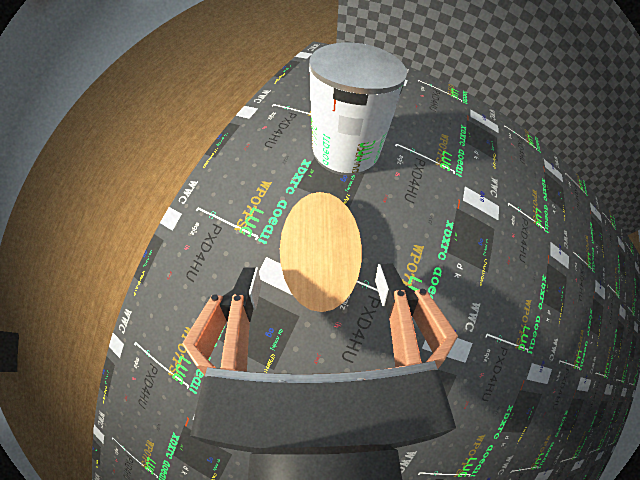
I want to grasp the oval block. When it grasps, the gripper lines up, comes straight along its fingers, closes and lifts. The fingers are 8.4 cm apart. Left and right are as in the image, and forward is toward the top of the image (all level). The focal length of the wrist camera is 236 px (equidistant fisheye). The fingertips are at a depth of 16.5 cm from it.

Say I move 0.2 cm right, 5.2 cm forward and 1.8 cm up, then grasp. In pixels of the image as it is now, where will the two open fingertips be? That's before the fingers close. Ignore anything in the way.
(262, 198) and (380, 195)

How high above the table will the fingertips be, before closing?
5.8 cm

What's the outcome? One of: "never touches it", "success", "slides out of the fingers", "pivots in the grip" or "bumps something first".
never touches it
